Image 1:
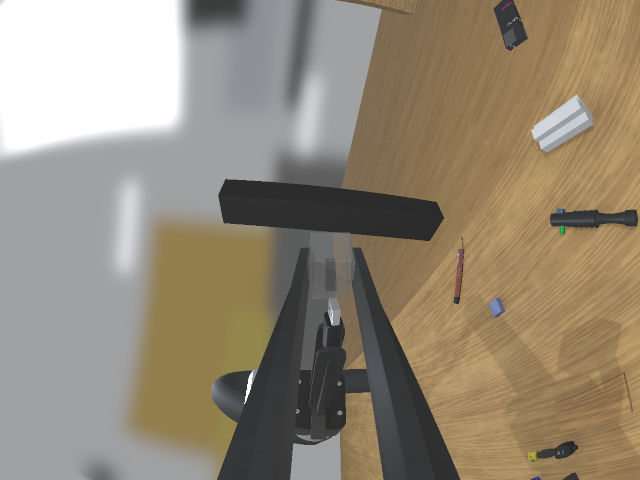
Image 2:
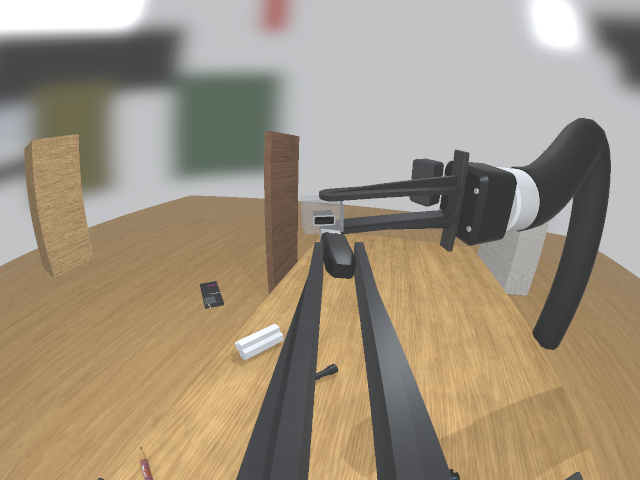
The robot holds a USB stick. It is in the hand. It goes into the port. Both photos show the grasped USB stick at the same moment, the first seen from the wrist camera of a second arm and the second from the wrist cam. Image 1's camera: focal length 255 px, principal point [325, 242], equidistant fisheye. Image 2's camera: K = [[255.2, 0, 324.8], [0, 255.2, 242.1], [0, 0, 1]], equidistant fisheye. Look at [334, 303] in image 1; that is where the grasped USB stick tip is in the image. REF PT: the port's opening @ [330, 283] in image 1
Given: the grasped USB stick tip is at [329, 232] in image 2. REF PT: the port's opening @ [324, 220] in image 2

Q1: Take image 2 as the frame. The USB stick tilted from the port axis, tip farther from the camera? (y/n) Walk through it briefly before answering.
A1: If it were straight, the USB stick would be seen about 26° from end-on
It's seen about 24° from end-on
Its tail end leans 26 - 24 = 2° closer to the camera, so its tip points farther from the camera
So: Yes

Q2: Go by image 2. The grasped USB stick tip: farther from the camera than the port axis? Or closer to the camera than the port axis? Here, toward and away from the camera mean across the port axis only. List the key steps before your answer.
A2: Image 2: tip at [329, 232], port at [324, 220]
Image 1: tip at [334, 303], port at [330, 283]
Let g be the gap along the axis, d the offset away from image 2's camera, and s the offset to the right in image 2
s ≈ 0.9 mm
In image 2 it looks 8.1 mm out along the axis: 0.39 g + 0.92 d - 0.01 s = 8.1
In image 1 it looks 11.7 mm out along the axis: 0.79 g + 0.15 d + 0.59 s = 11.7
Solving: g = 13.6 mm, d = 3.1 mm
So: Farther

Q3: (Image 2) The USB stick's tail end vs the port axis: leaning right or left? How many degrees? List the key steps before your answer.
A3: Tip at [329, 232]
30 mm back along its center line: [337, 256]
If it were straight, that would be at [337, 257]
The difference has a component of 1.0 px right
At about 1.98 px/mm, that's 1.0 / 1.98 = 0.5 mm
Its tail end leans asin(0.5 / 30) = 1° that way, so its tip points left
So: 1 deg right

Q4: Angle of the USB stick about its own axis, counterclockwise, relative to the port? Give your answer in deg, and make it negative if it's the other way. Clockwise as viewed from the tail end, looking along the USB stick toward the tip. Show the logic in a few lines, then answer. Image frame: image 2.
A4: Across its tip, its midline runs from [319, 231] to [339, 233]
Matched to the port, that would run from [319, 233] to [339, 232]
So it's rolled about 11° clockwise
So: -11

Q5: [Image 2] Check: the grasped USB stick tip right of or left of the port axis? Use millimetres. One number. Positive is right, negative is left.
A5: 0.9
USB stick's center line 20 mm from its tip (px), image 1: [332, 327]
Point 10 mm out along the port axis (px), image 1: [330, 297]
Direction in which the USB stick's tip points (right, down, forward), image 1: [0.03, -0.88, -0.47]
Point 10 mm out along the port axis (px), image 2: [326, 226]
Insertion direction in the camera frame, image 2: [-0.12, -0.46, 0.88]
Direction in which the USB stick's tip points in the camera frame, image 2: [-0.13, -0.42, 0.90]
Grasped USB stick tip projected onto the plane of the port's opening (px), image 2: [326, 224]
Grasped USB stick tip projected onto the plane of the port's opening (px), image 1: [335, 285]

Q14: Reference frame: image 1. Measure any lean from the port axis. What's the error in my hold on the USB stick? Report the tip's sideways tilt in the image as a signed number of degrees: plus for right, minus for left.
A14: 2°
